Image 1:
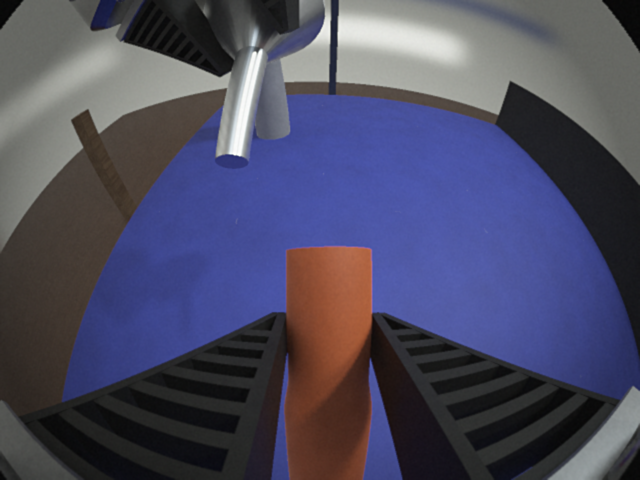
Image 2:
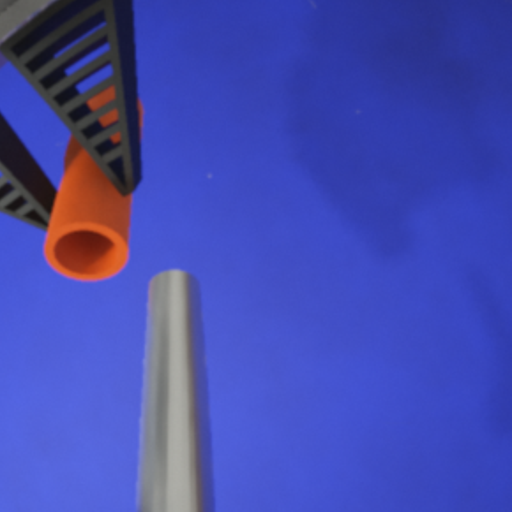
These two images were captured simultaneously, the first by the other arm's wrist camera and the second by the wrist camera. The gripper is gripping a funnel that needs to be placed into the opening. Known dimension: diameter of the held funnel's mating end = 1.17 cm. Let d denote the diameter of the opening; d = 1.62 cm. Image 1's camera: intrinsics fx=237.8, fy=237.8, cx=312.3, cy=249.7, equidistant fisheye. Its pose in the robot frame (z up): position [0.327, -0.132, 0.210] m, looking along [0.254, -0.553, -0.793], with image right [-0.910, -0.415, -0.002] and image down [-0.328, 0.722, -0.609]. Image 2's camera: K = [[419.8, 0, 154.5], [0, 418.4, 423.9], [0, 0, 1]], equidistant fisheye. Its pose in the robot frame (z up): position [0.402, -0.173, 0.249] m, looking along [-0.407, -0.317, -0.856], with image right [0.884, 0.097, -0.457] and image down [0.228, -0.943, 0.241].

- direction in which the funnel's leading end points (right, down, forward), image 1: [-0.01, 1.00, -0.09]

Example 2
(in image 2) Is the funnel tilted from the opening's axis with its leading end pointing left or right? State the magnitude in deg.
0 degrees

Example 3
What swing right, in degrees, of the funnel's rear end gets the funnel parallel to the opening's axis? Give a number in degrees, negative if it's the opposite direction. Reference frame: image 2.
0
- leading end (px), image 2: (174, 286)
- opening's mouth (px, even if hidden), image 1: (328, 250)

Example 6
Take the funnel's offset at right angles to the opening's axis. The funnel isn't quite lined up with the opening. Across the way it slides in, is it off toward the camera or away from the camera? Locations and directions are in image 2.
toward

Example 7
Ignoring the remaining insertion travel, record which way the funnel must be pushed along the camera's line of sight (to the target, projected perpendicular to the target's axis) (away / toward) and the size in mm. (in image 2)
Away, 17.2 mm
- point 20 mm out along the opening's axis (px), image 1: (327, 174)
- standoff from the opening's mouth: 24.0 mm
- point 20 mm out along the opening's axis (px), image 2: (76, 317)
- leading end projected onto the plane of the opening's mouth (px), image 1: (225, 250)
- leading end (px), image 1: (231, 161)
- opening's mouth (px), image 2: (85, 253)
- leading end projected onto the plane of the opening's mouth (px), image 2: (172, 205)

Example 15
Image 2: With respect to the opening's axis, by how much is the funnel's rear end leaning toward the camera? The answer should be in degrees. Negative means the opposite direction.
-1

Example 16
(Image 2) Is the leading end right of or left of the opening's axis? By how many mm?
right, 19.0 mm

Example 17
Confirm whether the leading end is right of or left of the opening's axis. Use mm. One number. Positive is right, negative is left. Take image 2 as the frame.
+19.0
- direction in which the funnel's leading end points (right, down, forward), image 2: [0.01, -0.94, 0.35]
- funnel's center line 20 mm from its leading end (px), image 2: (175, 384)
